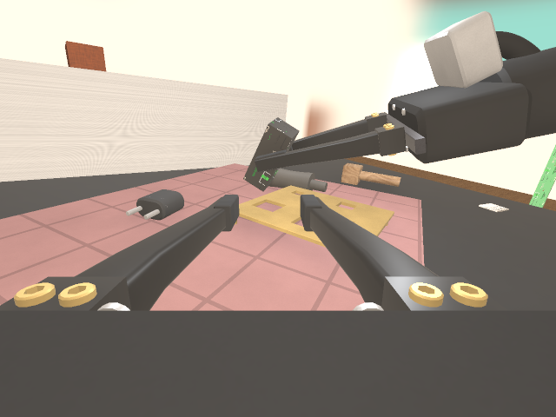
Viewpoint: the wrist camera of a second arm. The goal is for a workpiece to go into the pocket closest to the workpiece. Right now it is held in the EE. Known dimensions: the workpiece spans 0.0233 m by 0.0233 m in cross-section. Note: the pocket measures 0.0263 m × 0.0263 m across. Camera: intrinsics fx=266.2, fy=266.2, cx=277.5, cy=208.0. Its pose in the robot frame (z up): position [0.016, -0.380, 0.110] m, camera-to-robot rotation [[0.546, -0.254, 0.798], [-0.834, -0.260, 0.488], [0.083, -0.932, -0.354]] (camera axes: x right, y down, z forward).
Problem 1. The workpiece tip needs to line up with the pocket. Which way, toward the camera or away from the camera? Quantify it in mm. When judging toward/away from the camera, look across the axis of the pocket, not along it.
Unclear from this view: somewhere between 13 mm toward and 0 mm. A closer look or another angle would help.
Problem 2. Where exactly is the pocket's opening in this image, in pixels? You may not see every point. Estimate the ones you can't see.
(269, 205)
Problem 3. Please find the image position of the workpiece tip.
(257, 180)
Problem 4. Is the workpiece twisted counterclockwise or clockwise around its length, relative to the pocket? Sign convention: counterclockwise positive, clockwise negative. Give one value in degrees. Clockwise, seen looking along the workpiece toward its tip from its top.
17
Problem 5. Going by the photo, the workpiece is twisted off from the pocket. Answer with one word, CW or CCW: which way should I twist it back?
CW
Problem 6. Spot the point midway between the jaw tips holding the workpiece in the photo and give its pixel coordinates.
(262, 159)
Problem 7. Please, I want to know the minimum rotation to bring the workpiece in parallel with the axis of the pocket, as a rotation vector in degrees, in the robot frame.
[-28, 5, 0]
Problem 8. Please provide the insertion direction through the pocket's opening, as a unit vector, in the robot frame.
[0.00, 0.00, -1.00]
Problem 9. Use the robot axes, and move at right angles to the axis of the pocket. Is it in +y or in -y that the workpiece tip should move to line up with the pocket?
-y
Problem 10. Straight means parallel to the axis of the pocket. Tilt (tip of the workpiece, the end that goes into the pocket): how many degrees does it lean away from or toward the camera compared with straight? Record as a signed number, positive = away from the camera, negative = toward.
21°
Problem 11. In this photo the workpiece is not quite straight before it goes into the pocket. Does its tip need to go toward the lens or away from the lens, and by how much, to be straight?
Toward the lens, 21°
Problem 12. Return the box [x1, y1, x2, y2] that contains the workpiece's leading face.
[243, 169, 271, 192]
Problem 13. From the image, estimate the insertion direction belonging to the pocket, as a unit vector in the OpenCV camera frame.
[-0.08, 0.93, 0.35]
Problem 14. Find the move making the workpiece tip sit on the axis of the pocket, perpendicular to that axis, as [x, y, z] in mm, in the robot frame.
[5.7, -12.1, 0.0]
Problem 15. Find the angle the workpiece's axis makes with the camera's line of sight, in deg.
56 degrees
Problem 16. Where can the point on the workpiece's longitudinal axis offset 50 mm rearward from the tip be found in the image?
(278, 138)
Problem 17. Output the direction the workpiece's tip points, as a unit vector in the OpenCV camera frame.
[-0.42, 0.68, 0.61]
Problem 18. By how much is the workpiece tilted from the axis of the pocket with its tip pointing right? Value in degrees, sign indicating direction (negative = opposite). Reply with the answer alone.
-20
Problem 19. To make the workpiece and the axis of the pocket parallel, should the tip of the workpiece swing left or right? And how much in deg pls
Right, 20 degrees
